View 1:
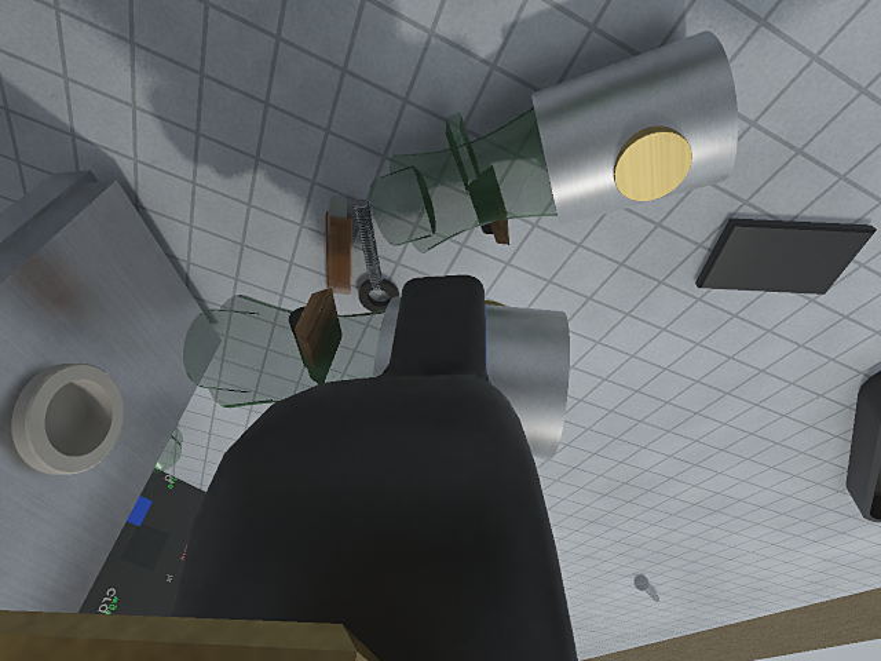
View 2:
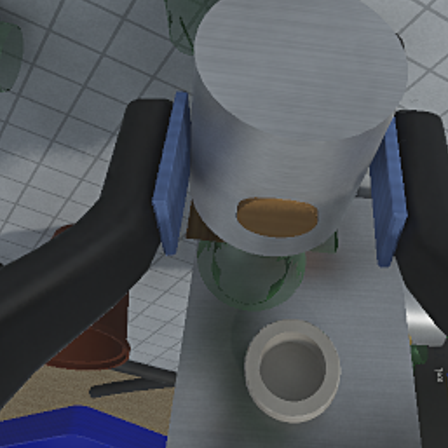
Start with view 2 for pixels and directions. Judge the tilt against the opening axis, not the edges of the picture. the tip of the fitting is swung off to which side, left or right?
left

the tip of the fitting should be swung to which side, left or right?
right

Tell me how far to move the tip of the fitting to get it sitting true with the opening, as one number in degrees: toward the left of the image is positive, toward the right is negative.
-7°

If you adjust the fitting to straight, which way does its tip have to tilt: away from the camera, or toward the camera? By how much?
Toward the camera, 5 degrees

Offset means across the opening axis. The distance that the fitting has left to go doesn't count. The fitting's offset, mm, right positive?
-10.7 mm

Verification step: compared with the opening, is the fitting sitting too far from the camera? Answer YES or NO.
YES

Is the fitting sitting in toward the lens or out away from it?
out

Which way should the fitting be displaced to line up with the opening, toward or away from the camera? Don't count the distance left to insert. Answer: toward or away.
toward
